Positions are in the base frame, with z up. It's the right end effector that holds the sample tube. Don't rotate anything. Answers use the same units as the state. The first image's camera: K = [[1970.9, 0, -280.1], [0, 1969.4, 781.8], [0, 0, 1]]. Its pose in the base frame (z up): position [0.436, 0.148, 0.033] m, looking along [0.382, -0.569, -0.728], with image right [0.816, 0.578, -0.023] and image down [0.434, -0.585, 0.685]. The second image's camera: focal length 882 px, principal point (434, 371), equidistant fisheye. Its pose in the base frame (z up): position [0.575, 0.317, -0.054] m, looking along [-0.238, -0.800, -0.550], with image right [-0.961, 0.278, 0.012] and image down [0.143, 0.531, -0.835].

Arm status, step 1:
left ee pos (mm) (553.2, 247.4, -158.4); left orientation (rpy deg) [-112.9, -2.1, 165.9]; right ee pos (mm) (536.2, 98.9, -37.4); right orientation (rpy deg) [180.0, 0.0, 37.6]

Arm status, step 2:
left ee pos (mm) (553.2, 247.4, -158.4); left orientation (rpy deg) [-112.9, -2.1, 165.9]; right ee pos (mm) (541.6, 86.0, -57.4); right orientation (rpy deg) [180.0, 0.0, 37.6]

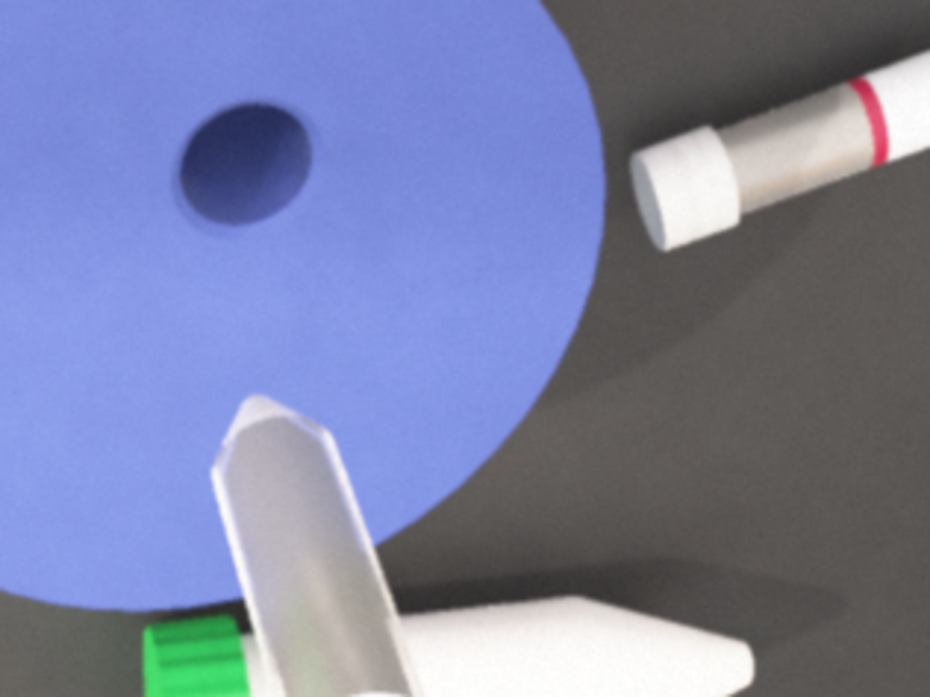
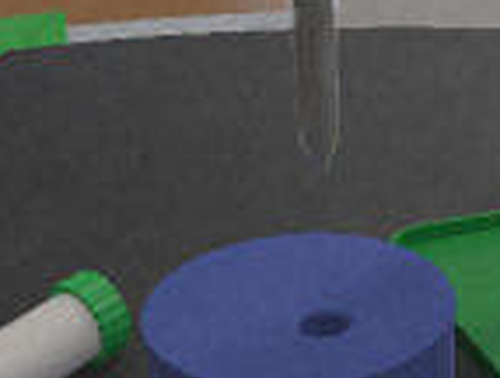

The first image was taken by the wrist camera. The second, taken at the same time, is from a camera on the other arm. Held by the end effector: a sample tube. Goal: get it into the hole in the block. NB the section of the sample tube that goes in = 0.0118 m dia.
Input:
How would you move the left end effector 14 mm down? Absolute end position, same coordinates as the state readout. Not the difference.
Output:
(553.2, 247.4, -172.4)
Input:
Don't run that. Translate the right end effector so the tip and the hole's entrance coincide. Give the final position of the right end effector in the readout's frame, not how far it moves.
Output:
(544.0, 92.8, -101.4)
